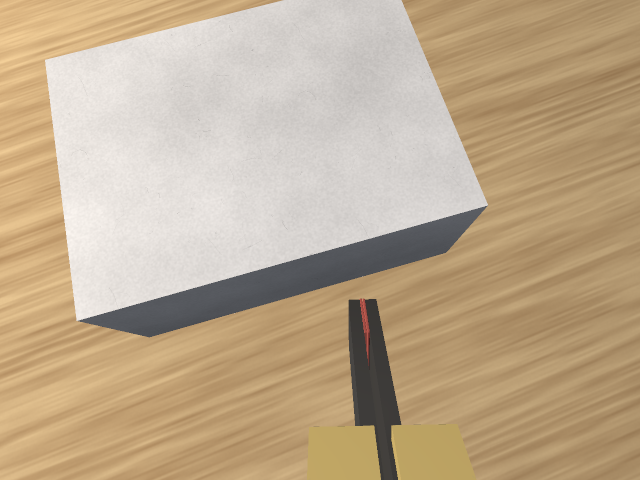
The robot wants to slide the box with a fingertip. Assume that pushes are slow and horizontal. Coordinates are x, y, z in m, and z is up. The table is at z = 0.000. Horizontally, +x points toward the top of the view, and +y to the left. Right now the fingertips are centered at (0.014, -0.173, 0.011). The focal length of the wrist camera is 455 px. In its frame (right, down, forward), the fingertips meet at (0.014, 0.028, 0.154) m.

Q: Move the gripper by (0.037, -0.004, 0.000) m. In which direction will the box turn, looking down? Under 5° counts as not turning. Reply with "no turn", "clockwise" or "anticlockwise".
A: anticlockwise
